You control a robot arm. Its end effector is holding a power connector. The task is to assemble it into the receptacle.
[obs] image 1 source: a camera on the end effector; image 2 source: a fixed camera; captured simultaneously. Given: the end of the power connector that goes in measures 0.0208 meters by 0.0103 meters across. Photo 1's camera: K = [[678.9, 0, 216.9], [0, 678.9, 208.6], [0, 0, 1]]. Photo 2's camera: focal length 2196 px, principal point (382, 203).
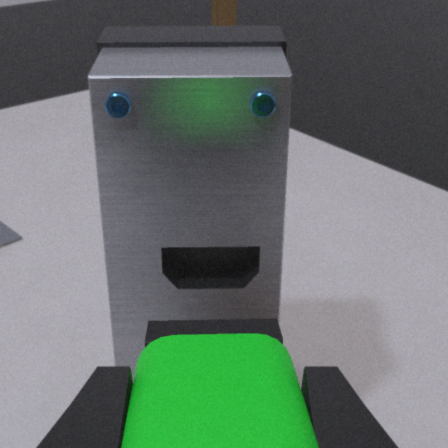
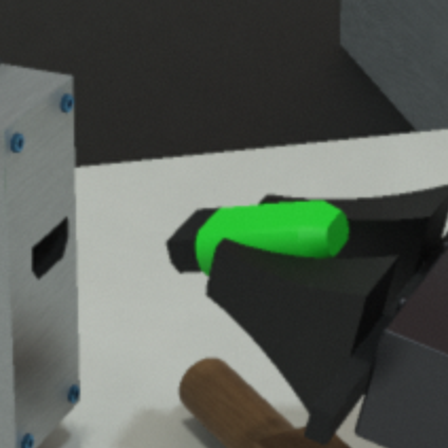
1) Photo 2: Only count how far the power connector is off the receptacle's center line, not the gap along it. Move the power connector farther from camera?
Yes
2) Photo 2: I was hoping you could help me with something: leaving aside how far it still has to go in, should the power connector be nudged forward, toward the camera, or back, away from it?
back
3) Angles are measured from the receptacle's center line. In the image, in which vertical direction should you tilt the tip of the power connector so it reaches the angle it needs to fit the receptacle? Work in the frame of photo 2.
Up
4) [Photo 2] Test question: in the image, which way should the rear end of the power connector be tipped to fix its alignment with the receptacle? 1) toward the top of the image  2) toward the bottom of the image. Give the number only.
2
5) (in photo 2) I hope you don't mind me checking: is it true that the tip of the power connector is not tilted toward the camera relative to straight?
Yes
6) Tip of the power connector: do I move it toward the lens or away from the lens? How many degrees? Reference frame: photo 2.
Toward the lens, 6°
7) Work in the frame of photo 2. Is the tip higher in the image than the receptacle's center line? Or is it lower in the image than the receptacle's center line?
Higher
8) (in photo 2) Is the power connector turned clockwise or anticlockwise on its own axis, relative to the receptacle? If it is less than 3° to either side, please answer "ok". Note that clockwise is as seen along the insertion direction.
ok
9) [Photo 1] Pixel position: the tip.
(213, 348)
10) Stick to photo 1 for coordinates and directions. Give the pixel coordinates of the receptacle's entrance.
(210, 268)
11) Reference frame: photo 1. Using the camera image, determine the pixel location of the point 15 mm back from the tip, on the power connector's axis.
(215, 394)
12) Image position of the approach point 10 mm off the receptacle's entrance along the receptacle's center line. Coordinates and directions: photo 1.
(211, 294)
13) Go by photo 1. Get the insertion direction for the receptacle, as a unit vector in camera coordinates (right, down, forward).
[-0.02, -0.47, 0.88]
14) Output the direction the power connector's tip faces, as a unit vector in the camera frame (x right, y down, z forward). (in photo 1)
[-0.03, -0.24, 0.97]
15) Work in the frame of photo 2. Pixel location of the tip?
(185, 243)
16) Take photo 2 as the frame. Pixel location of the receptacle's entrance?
(50, 250)
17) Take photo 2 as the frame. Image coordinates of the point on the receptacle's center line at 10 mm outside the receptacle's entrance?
(84, 256)
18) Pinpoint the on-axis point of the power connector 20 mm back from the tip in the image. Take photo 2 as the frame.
(255, 238)
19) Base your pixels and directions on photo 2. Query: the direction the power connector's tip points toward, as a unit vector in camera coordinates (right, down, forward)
[-0.93, 0.06, 0.36]
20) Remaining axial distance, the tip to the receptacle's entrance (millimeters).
39 mm
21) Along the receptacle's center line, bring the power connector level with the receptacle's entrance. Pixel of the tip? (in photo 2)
(49, 217)
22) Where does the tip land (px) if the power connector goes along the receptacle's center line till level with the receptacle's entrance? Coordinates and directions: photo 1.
(210, 231)
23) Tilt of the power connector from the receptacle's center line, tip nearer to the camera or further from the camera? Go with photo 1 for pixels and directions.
Further
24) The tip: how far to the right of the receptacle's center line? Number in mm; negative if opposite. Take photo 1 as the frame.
0
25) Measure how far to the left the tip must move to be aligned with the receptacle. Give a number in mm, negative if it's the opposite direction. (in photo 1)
0
